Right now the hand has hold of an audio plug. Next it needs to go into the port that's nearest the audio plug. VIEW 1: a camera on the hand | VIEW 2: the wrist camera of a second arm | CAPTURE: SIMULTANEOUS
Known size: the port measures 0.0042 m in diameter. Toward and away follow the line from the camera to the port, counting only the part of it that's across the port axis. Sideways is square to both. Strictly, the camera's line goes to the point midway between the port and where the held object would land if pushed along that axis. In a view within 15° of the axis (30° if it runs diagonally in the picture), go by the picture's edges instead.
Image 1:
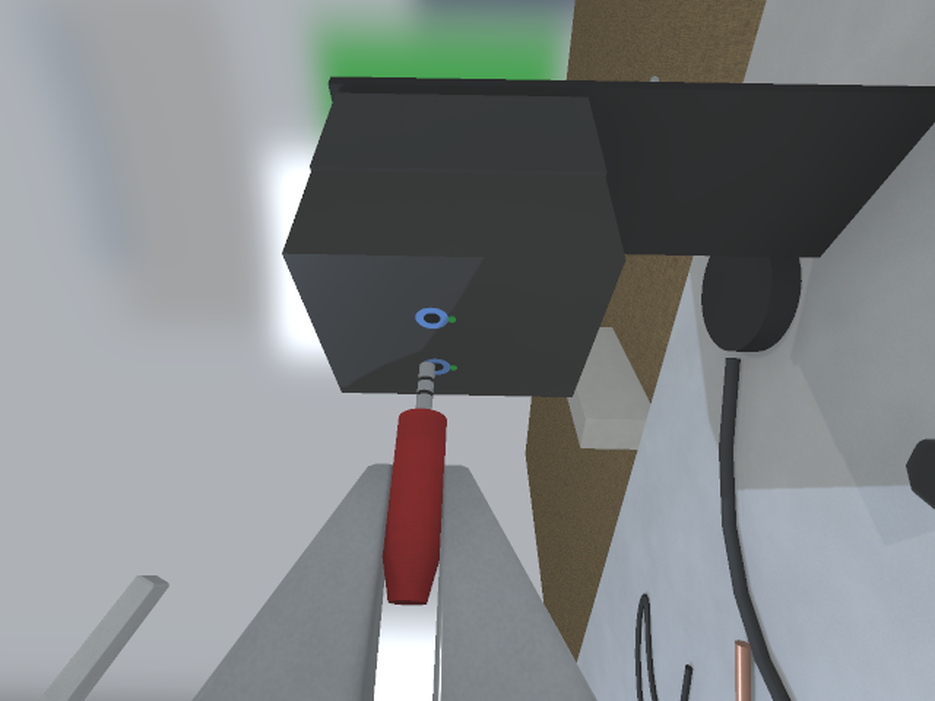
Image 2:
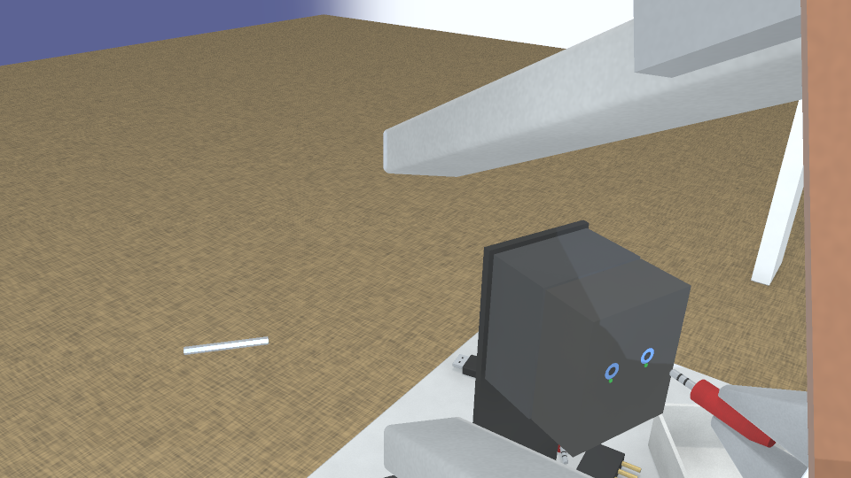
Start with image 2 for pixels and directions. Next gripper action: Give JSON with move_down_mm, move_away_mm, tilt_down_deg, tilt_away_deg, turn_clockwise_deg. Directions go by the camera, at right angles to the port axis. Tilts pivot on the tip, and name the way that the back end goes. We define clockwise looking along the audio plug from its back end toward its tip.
{"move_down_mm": 0.2, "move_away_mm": 0.1, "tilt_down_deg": 0, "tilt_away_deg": 0, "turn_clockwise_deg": 0}
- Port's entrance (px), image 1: [432, 318]
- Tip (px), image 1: [427, 364]
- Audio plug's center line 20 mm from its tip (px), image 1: [420, 446]
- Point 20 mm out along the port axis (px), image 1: [426, 389]
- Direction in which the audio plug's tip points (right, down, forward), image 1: [0.02, -0.82, 0.57]
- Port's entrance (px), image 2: [647, 355]
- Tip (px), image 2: [671, 371]
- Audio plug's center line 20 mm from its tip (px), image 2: [710, 398]
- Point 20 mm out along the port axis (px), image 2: [683, 380]
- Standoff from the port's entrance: 13.5 mm
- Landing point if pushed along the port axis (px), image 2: [647, 355]
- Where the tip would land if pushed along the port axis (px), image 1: [431, 318]
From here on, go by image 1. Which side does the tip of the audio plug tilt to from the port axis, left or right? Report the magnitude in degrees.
0°
